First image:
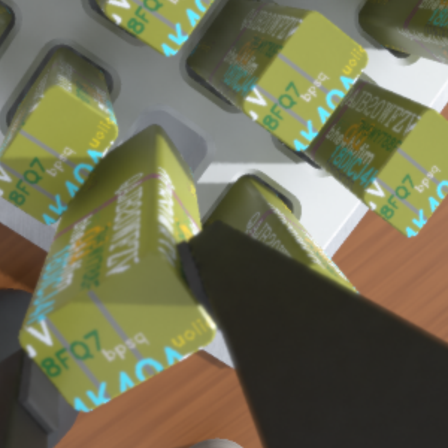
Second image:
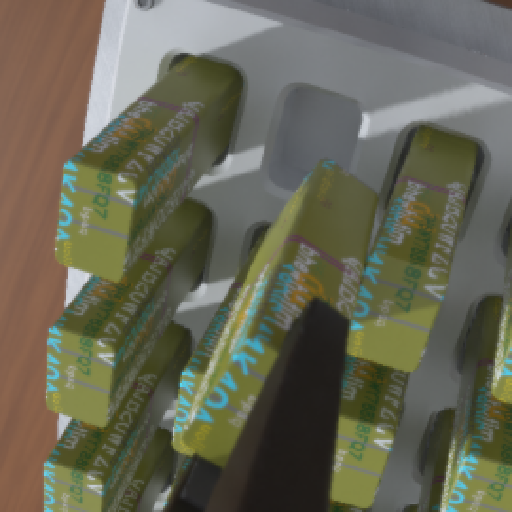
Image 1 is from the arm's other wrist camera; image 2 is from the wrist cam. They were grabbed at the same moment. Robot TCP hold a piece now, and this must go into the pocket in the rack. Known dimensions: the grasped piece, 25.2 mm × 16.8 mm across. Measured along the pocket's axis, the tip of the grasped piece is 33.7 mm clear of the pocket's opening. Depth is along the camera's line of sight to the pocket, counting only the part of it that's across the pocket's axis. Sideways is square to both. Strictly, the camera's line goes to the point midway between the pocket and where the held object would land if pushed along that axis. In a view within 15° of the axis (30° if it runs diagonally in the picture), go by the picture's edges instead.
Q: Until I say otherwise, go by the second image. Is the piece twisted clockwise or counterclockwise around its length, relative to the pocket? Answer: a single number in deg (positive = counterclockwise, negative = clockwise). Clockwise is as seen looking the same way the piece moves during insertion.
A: -20
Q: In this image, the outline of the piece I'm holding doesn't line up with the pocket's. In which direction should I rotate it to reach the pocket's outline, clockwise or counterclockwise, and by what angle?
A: Counterclockwise, 20°.
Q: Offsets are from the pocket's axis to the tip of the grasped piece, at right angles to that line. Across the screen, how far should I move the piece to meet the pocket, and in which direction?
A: 10.3 mm to the left
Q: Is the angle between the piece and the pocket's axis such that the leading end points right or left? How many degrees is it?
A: 3° left
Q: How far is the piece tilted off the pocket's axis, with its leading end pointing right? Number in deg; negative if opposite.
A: -3
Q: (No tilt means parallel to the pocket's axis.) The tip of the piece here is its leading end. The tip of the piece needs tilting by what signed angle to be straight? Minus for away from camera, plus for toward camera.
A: +5°
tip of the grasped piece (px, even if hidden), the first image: (133,176)
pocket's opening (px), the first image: (155,167)
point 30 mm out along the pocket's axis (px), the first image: (166,196)
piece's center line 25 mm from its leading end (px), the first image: (130,209)
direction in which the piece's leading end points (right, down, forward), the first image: [0.10, -0.34, 0.94]
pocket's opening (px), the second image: (312,148)
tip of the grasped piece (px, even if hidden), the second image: (322,216)
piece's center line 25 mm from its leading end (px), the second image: (306,262)
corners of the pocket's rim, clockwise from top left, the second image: (287,85), (365,109), (337,208), (262,185)
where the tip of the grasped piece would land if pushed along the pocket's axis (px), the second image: (350,160)
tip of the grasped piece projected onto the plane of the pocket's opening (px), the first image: (125,146)
